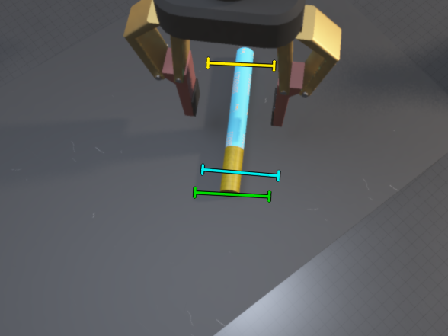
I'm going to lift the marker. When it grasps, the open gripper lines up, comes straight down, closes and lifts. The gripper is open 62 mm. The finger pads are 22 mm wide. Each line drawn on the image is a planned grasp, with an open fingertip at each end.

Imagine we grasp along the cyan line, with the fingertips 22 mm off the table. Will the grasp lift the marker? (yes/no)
no
